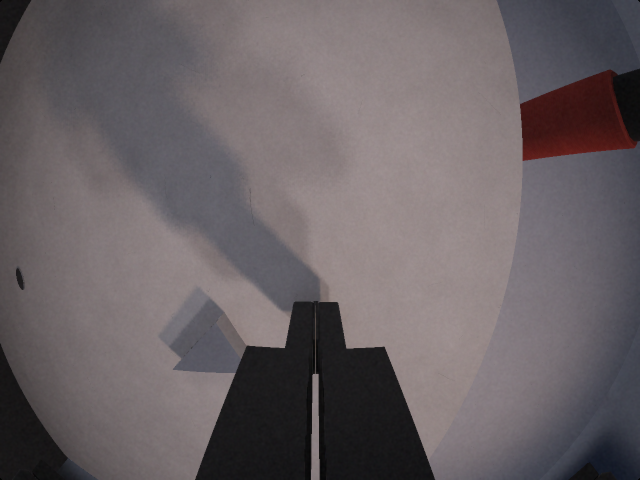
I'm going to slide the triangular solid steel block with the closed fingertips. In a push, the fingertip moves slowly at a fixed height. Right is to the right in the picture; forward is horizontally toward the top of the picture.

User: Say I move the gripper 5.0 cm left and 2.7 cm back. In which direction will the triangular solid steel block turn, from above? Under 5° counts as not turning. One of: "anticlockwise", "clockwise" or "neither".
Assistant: clockwise
